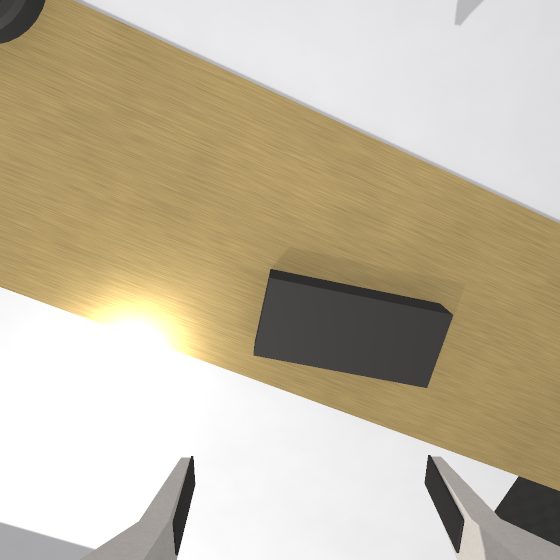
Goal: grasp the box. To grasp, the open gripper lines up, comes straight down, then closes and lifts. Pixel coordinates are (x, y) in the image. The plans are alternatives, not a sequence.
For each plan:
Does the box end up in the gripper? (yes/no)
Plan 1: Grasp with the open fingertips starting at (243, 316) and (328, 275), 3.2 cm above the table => no
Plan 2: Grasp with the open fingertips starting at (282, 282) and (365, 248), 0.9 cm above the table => no
